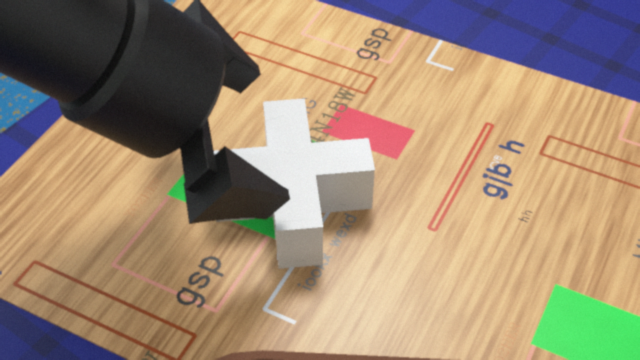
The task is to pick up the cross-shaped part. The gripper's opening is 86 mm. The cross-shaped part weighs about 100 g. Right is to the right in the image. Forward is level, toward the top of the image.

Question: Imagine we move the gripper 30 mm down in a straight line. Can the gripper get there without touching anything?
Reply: No
